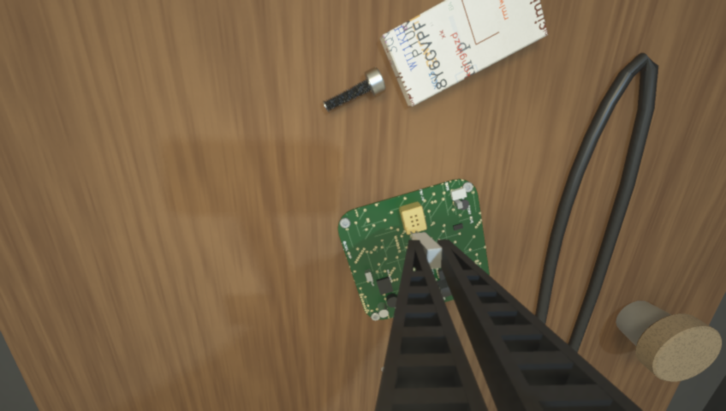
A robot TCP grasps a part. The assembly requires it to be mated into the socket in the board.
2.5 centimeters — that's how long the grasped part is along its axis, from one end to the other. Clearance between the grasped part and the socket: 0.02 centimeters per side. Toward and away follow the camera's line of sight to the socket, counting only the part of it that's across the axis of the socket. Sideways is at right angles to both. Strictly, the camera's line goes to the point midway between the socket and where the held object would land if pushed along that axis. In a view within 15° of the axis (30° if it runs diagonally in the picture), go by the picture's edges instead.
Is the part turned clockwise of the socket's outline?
Yes.
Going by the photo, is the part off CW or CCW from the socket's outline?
It's off 14.5° CW.
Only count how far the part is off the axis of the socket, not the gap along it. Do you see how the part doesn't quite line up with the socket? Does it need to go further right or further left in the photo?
It needs to go further right.
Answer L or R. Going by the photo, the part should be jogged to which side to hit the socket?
R
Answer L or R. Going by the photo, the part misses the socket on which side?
L
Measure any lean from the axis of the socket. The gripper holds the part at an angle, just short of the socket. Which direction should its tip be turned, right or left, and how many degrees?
Right, 6.9 degrees
